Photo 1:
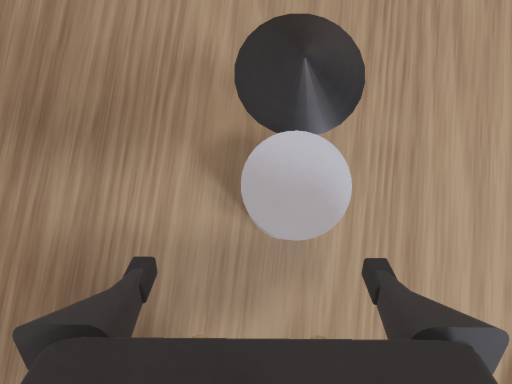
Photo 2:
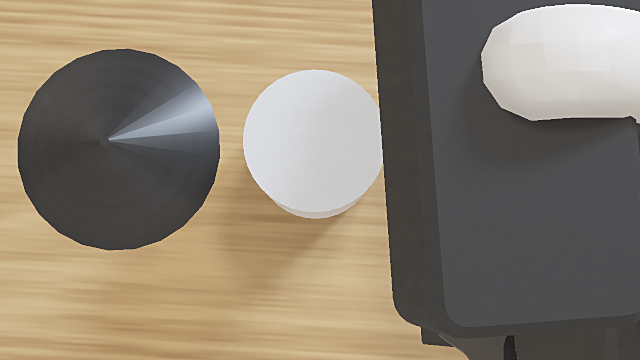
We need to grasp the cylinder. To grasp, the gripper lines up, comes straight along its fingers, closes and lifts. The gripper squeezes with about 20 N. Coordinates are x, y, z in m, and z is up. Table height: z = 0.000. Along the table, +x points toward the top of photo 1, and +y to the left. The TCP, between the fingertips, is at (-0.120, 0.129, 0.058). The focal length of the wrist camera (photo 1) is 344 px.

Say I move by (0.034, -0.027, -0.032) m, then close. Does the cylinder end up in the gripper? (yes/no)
yes

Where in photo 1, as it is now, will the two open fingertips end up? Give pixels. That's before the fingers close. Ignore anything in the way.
(227, 195) and (393, 196)

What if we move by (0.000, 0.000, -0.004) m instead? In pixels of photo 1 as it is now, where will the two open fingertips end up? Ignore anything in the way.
(159, 264) and (359, 265)

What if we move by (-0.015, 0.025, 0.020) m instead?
(71, 310) and (310, 311)

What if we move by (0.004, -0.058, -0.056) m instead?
(281, 250) and (431, 251)

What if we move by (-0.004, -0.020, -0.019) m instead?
(209, 271) and (393, 272)

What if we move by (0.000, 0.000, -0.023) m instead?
(170, 261) and (348, 262)

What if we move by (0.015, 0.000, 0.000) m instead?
(158, 230) and (360, 231)

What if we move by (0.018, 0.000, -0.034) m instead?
(176, 225) and (342, 226)

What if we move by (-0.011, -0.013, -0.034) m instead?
(200, 281) and (369, 282)
